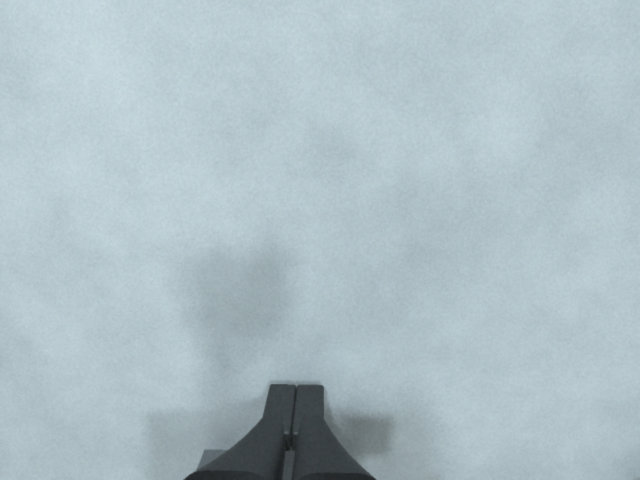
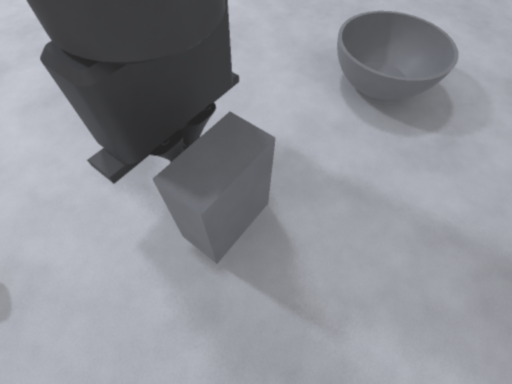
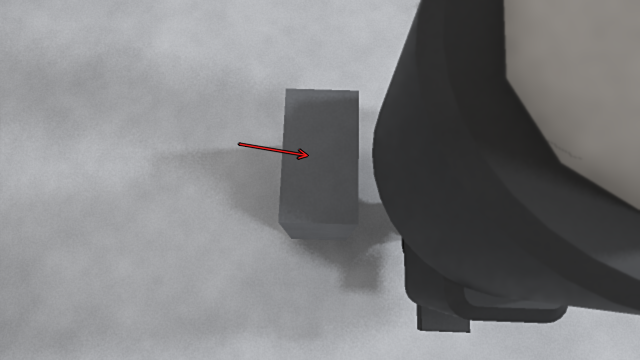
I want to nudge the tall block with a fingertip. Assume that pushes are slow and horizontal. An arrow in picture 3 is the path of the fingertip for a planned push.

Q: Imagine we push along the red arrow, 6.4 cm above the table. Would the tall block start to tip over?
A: Yes.
